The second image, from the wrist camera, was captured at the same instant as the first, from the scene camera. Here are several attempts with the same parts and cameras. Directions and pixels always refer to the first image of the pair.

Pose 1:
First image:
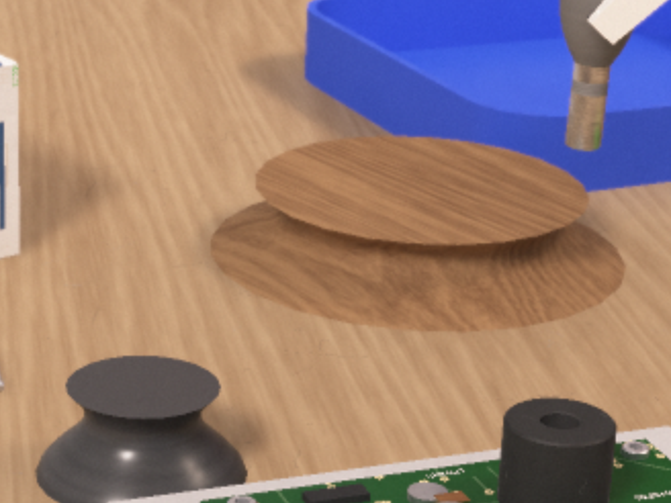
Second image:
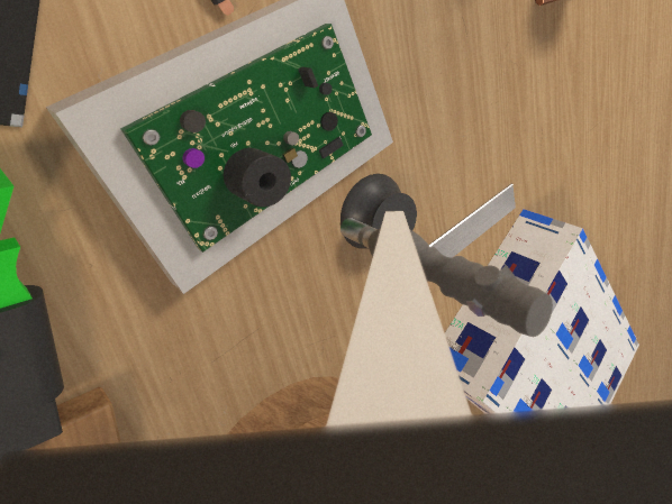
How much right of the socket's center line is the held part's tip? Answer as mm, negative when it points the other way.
-0.6

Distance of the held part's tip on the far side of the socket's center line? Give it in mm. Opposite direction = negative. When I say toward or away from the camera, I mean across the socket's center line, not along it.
2.7

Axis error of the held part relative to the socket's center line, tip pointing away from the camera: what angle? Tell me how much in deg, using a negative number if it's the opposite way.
1
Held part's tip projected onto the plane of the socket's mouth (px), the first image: [557, 413]
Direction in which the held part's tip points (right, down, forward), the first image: [-0.07, 0.91, 0.40]
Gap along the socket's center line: 47.2 mm

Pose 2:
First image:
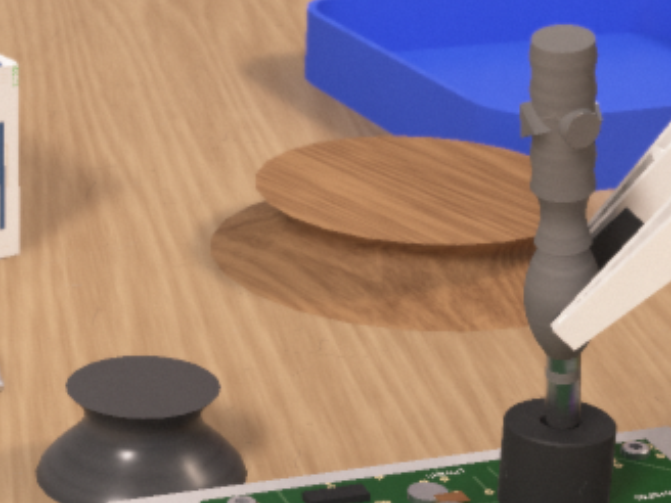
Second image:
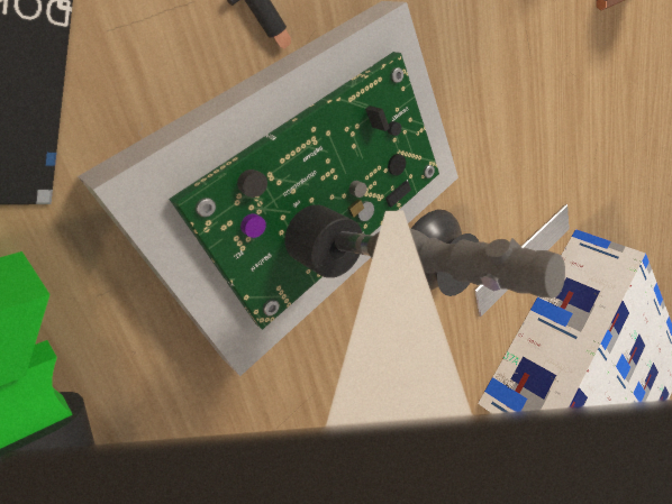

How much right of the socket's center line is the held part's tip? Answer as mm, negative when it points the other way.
0.4

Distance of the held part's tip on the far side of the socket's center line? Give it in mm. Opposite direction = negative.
-3.2

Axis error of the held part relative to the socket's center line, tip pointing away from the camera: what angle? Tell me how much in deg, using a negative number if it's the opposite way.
12
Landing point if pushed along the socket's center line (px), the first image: [562, 428]
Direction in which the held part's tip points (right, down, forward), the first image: [0.05, 0.84, 0.54]
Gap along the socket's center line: 1.6 mm

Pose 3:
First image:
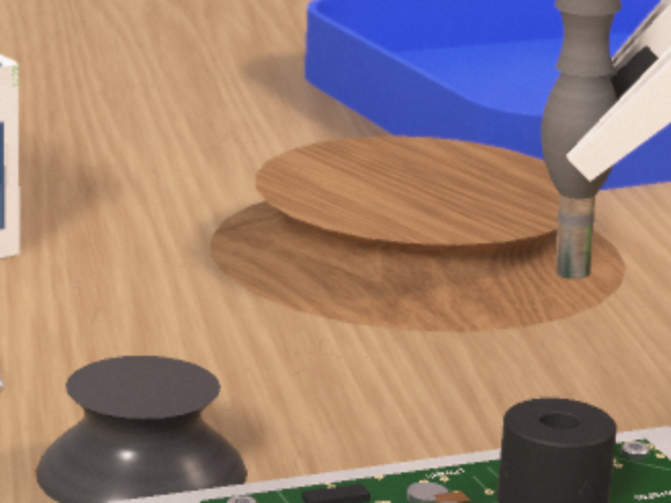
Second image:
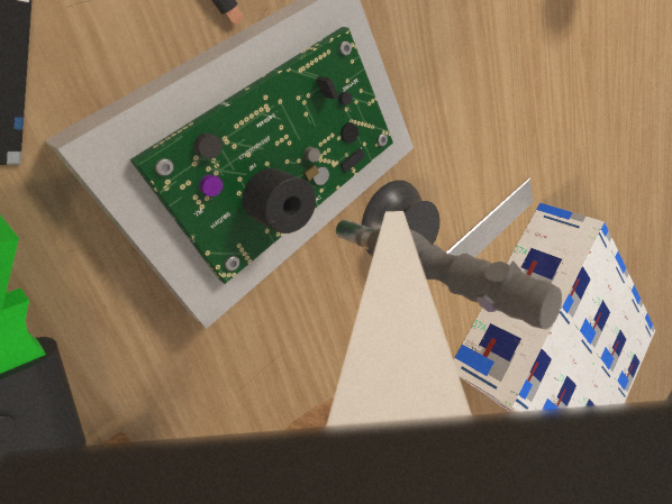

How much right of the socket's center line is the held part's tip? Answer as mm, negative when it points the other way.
-0.2

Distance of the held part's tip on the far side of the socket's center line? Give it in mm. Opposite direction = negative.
0.0

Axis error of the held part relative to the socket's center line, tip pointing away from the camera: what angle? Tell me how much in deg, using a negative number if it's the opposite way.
2
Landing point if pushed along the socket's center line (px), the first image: [558, 420]
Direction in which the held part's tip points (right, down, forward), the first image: [-0.01, 0.92, 0.40]
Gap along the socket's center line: 26.4 mm

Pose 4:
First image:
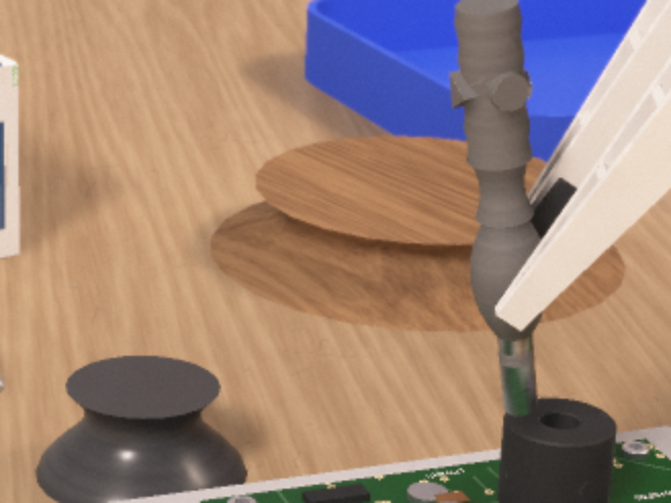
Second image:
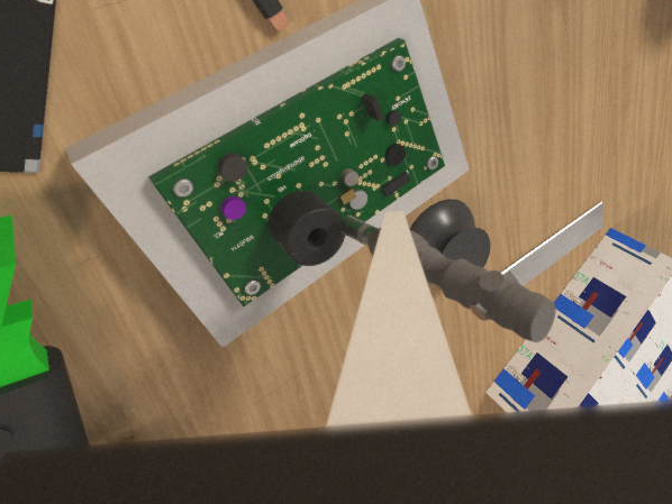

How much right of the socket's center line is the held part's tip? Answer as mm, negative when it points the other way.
-6.7

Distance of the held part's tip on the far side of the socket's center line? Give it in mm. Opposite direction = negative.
-5.4

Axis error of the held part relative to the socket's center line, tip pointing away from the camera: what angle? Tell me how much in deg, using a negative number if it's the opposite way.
5
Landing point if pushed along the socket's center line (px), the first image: [518, 429]
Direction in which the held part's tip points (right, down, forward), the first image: [0.11, 0.89, 0.44]
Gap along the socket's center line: 4.0 mm

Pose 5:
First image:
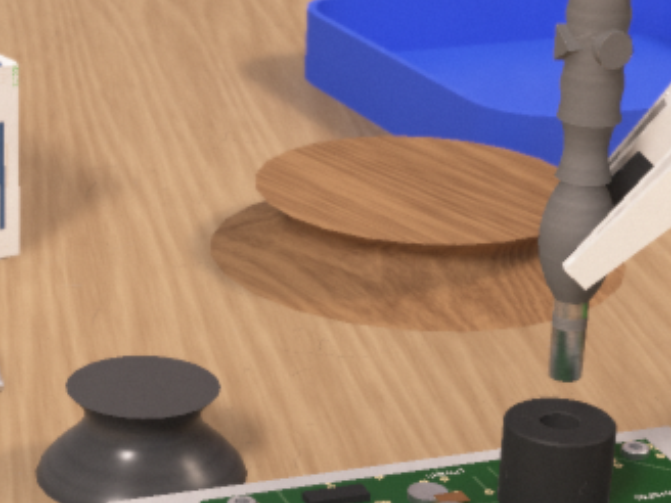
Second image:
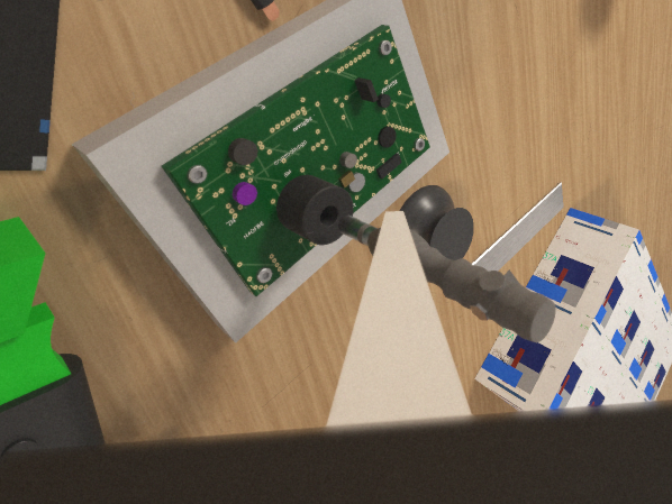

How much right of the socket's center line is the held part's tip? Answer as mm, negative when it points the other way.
0.0

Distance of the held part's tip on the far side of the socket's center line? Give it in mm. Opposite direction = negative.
0.0

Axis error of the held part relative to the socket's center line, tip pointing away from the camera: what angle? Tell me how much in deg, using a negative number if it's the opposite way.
0
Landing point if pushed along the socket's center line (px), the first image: [560, 420]
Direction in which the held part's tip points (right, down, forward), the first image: [-0.05, 0.93, 0.37]
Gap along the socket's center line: 8.2 mm
